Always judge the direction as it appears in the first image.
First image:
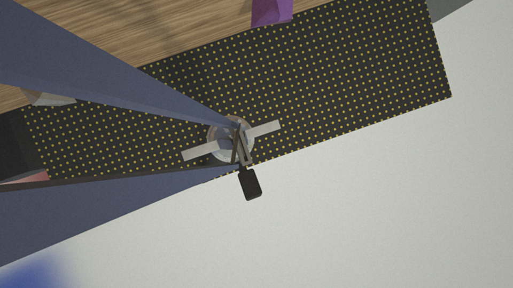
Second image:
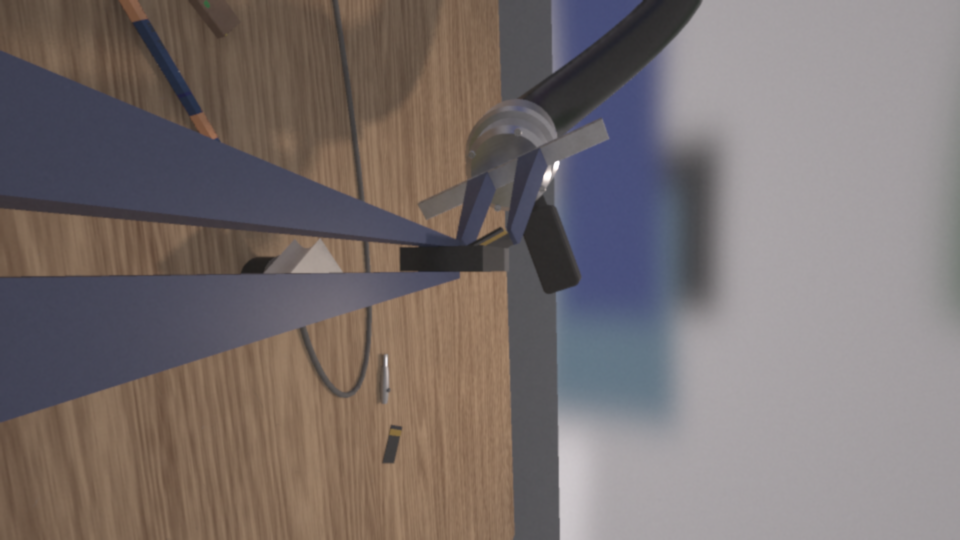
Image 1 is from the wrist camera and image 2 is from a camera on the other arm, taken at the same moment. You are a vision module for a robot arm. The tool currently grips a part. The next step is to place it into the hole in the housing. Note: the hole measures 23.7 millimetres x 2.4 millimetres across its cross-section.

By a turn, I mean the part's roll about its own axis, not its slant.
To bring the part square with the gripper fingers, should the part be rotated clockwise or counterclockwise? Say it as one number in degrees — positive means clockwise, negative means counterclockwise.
-8
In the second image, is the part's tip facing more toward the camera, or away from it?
toward
